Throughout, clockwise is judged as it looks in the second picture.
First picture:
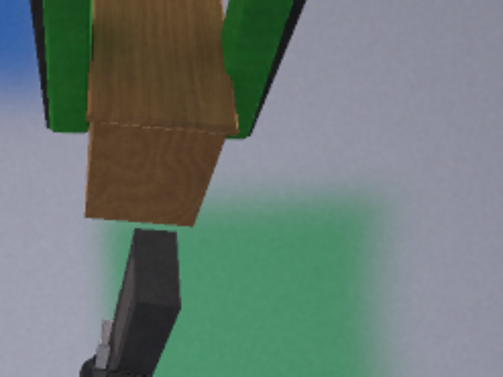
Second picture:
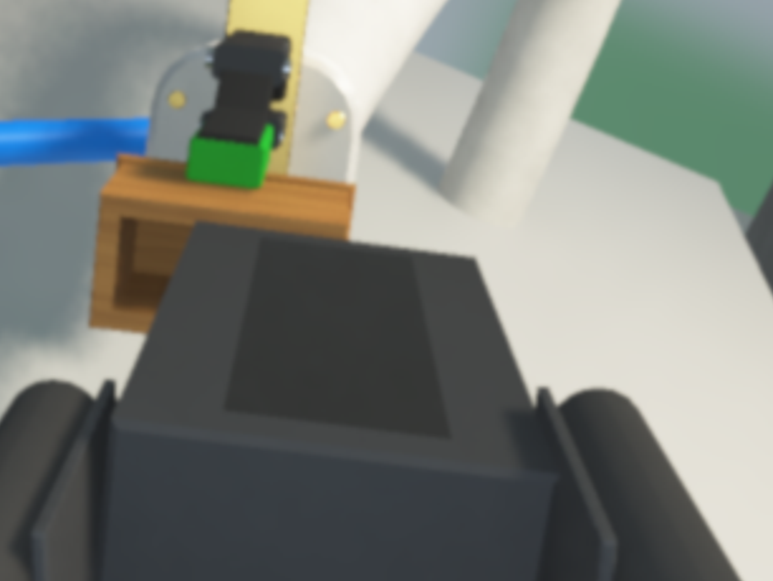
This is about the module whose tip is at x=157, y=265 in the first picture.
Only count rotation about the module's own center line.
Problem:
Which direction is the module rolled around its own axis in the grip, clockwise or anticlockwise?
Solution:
clockwise
